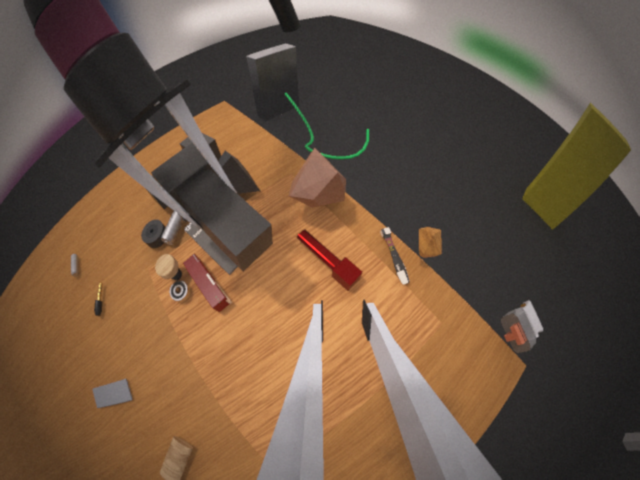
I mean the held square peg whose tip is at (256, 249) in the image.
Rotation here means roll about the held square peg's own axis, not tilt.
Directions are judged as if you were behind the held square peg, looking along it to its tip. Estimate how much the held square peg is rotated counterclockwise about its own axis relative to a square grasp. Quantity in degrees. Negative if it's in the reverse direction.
13
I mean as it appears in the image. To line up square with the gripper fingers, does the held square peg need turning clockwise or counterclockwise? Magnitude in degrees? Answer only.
counterclockwise, 13 degrees
